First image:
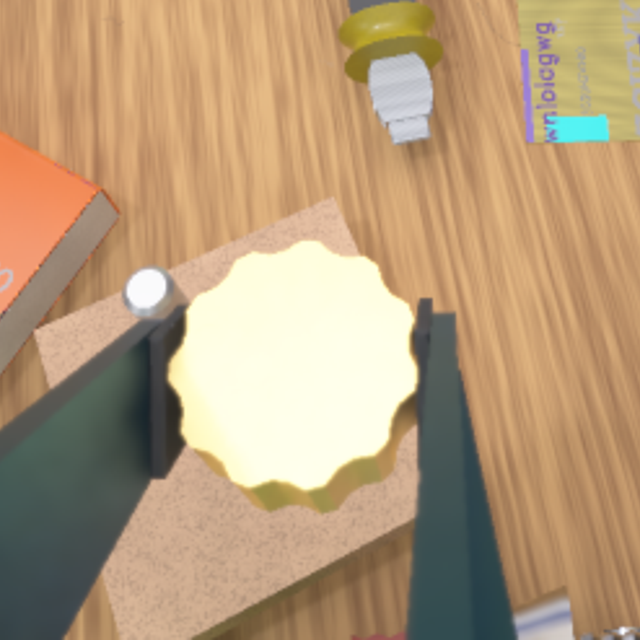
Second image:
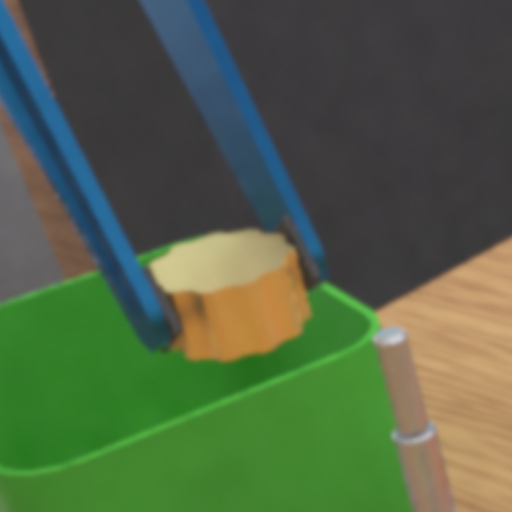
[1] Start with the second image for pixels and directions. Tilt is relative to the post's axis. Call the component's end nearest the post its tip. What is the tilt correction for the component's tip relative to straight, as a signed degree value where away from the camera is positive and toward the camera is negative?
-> -3°
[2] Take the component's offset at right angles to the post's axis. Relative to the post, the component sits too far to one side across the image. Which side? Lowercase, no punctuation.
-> left
